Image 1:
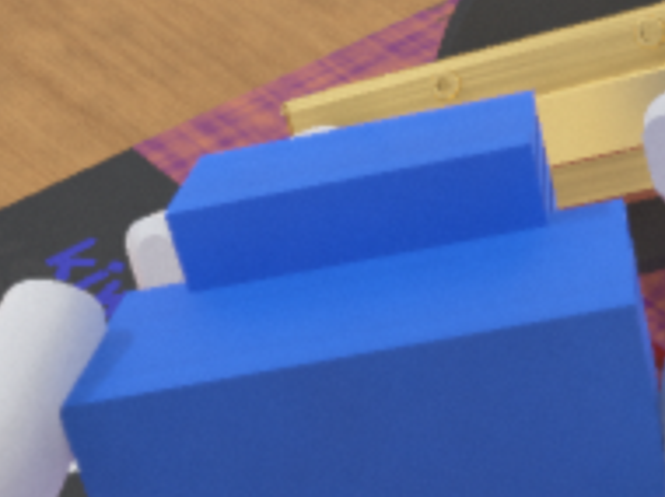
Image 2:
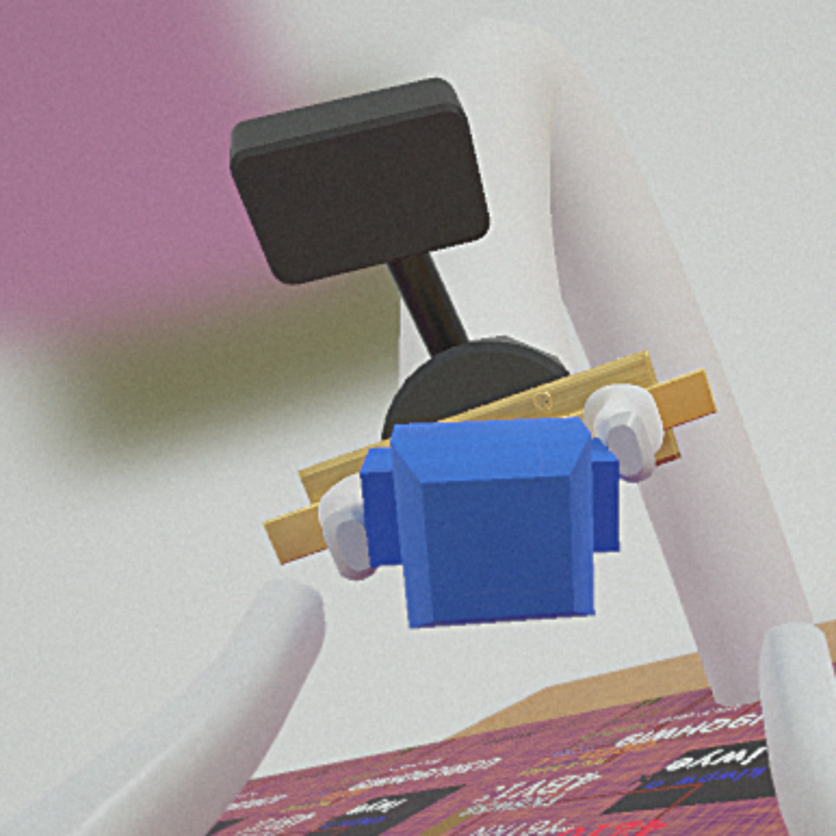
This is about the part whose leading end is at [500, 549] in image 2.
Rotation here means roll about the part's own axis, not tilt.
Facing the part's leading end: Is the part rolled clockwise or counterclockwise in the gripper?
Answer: clockwise
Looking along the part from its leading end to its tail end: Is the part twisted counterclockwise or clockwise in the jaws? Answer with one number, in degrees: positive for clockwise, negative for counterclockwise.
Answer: 16.7
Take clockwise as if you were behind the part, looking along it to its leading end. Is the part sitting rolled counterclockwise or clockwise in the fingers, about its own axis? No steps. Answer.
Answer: counterclockwise
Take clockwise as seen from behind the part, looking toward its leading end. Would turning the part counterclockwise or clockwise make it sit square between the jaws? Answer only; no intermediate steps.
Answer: clockwise
